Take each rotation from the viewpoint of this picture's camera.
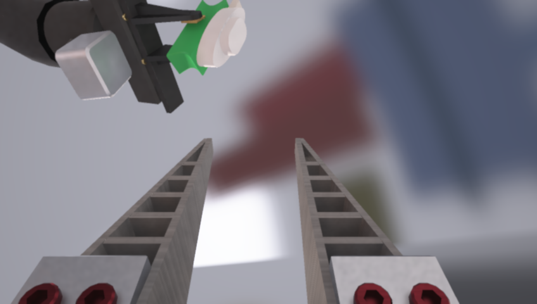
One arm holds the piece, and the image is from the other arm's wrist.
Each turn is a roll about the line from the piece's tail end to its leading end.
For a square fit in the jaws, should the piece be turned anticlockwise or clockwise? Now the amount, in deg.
Clockwise, 20 deg
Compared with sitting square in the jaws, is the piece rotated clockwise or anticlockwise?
Anticlockwise
